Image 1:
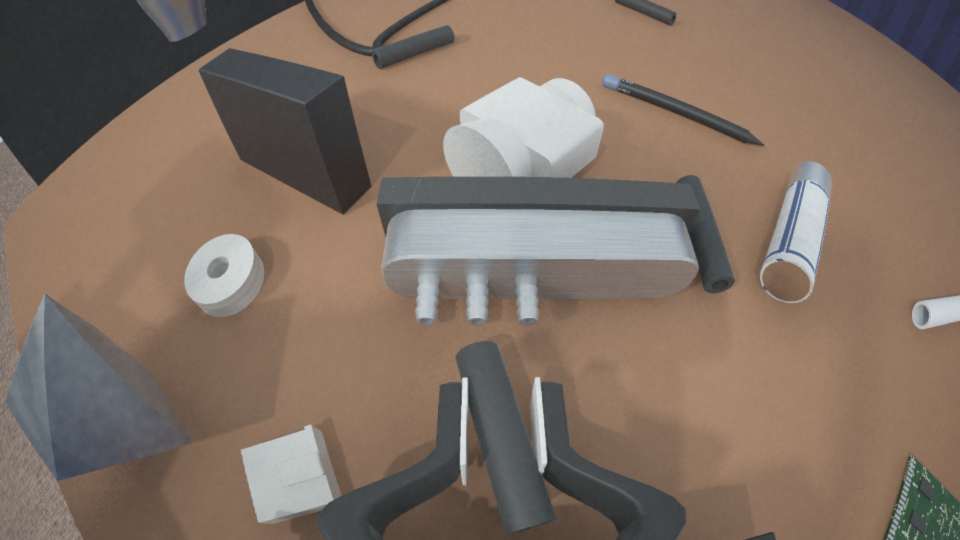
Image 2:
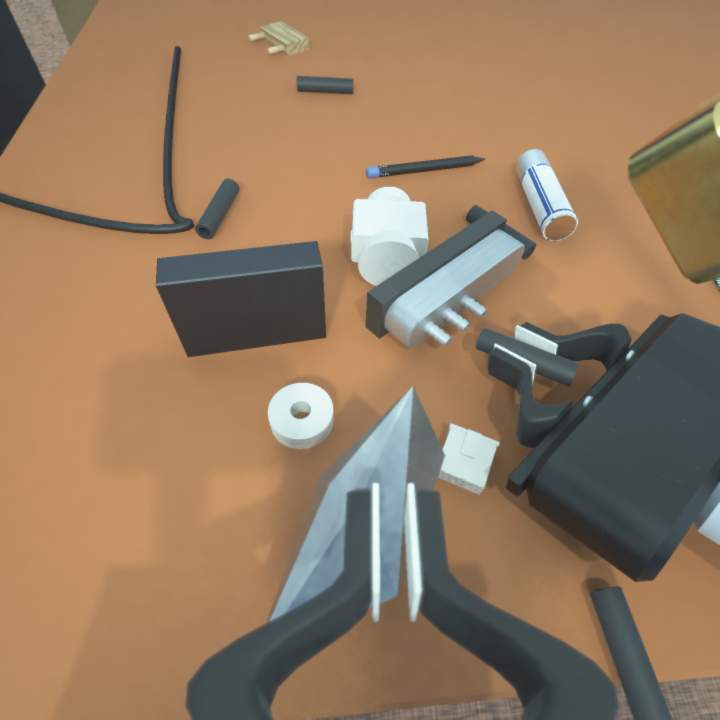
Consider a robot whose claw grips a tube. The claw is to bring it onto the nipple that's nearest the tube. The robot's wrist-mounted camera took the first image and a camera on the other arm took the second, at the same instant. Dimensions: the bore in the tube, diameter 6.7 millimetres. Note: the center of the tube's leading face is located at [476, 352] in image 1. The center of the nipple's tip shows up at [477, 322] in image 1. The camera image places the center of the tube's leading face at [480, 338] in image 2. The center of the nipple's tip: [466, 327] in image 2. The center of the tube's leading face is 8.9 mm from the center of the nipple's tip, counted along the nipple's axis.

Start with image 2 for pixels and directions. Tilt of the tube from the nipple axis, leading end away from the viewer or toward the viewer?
Toward
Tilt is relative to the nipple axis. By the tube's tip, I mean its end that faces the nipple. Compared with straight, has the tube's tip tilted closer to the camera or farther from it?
Closer to the camera.
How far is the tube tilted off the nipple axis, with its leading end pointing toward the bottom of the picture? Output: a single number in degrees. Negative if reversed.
15.4
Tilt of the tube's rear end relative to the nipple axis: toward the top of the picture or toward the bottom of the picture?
Up
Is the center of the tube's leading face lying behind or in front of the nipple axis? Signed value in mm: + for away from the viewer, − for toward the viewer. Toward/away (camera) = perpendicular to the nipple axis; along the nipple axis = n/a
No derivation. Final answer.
0
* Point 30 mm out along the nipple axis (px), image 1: [476, 432]
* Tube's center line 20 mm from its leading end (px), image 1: [498, 422]
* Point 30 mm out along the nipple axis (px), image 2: [514, 364]
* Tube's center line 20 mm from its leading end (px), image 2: [519, 353]
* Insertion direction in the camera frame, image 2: [-0.69, -0.61, 0.40]
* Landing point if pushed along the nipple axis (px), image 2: [466, 327]
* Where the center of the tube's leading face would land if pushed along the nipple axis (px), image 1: [477, 321]
